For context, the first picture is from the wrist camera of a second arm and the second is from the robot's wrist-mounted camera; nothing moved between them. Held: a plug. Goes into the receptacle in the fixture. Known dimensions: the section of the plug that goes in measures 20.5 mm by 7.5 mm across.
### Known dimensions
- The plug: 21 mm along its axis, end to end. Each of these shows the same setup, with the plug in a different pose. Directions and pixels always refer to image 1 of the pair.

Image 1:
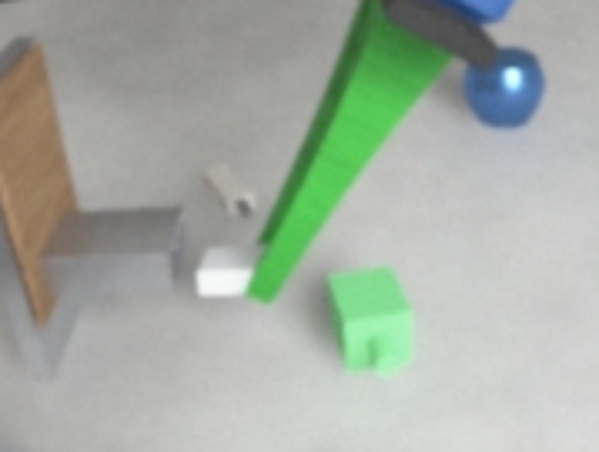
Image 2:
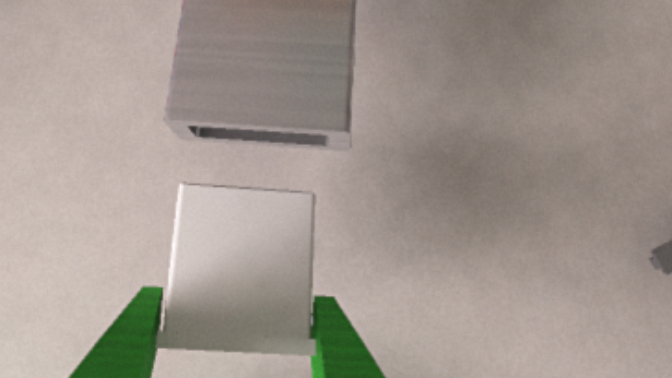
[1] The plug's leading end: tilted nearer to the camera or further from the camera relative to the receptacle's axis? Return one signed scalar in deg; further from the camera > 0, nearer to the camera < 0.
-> -2
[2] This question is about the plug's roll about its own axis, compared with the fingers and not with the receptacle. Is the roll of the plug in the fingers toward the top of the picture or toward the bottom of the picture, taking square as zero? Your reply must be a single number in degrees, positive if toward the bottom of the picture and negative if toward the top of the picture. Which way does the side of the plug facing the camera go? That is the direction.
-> -4

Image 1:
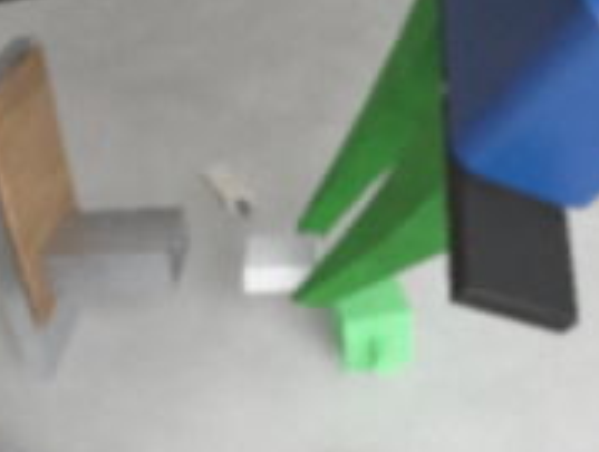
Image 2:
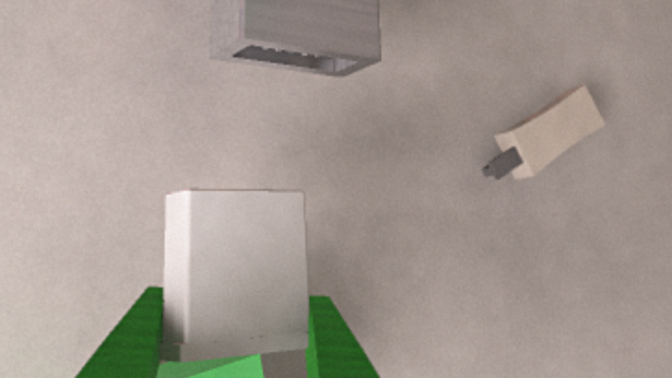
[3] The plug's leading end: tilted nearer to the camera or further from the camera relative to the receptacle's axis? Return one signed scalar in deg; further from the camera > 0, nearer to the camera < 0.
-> -3
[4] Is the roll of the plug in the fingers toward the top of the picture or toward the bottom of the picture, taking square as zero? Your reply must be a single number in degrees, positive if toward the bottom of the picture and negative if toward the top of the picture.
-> -30

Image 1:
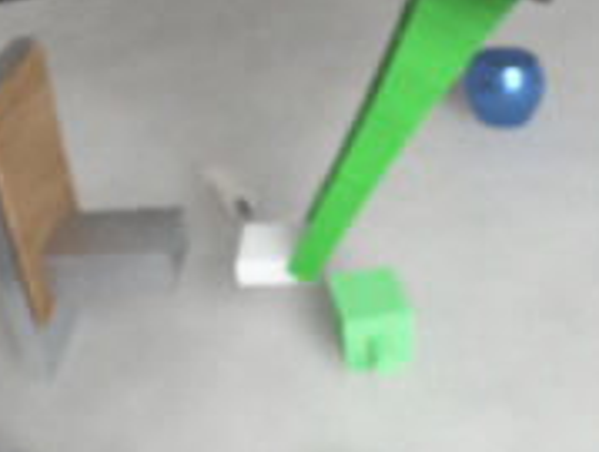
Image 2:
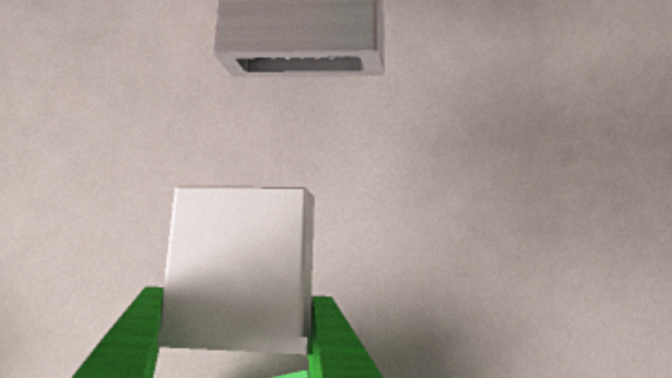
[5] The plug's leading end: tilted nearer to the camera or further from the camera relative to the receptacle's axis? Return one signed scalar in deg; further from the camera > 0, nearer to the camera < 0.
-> 0
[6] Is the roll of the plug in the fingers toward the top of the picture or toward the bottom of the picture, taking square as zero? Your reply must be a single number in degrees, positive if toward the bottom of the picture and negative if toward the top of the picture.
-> 15
